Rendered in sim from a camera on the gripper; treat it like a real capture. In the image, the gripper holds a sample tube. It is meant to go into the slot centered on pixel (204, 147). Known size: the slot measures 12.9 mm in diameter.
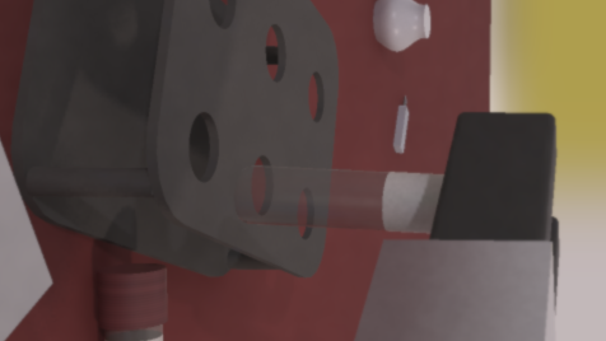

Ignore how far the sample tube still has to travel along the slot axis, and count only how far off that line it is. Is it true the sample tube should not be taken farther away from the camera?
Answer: No

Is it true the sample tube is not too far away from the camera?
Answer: Yes

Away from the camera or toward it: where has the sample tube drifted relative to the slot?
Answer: Toward it

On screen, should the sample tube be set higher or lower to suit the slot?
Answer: higher

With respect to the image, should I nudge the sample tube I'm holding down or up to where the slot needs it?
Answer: up

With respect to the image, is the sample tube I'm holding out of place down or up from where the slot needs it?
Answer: down

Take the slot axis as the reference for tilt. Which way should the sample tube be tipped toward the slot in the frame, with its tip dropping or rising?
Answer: dropping

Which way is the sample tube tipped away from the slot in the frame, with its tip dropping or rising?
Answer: rising

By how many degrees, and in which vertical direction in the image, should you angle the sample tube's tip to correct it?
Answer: 2° down
